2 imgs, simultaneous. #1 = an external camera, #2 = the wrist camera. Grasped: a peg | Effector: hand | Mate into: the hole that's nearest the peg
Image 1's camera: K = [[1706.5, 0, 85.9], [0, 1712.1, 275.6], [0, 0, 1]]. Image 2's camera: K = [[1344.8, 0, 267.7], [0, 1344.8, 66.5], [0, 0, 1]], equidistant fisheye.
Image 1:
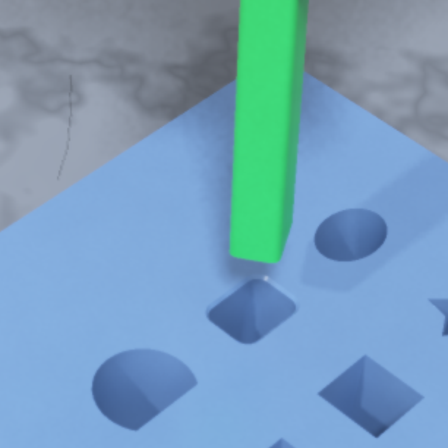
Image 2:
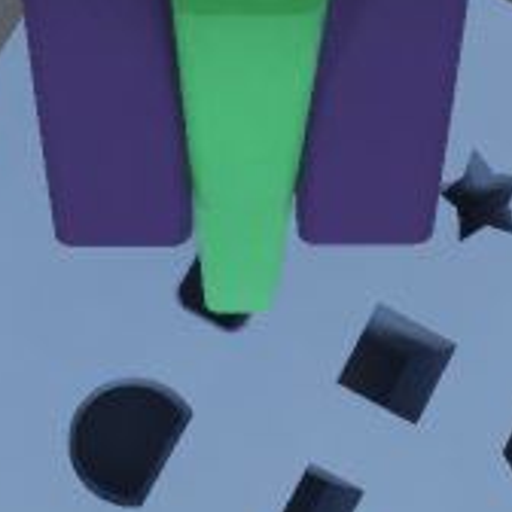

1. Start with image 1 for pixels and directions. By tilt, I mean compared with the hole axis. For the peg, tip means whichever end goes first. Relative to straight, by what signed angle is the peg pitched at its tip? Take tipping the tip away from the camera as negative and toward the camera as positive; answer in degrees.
+5°

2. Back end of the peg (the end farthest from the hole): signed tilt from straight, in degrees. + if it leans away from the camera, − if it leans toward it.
5°

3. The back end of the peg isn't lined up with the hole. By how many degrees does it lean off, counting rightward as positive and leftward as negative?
-4°

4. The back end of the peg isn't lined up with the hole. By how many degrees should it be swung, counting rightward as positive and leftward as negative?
+4°

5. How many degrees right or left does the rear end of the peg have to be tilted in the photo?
4° right.

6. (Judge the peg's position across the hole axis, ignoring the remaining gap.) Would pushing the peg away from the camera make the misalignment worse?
No

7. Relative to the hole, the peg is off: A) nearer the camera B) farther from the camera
A

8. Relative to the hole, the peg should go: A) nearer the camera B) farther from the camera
B

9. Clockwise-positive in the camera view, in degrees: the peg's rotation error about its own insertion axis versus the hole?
-29°

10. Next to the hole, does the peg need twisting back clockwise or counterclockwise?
clockwise
